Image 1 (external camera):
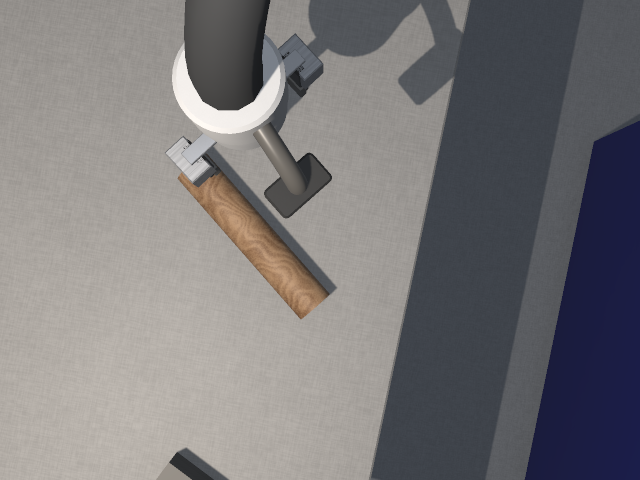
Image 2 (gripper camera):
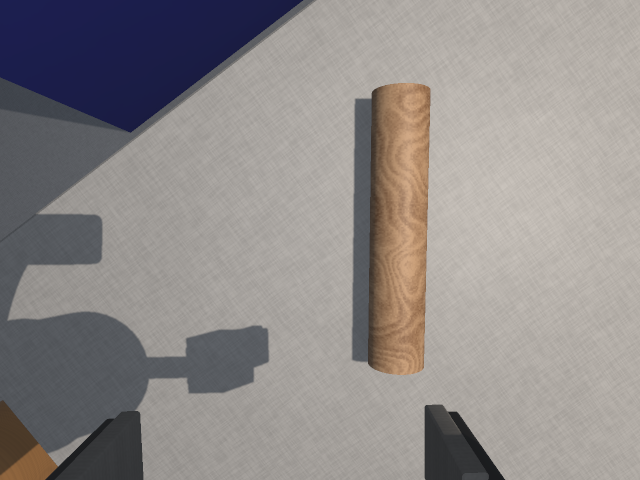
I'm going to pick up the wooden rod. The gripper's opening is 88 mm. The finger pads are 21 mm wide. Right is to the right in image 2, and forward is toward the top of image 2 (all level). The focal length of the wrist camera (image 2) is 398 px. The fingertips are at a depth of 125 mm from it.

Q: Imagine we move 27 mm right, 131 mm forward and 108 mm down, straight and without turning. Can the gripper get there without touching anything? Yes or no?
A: Yes

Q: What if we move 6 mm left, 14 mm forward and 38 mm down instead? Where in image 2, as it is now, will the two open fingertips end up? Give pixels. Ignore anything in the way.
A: (167, 358) and (384, 353)

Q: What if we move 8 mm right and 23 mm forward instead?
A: (166, 376) and (451, 370)

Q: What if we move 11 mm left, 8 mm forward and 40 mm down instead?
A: (158, 371) and (371, 367)
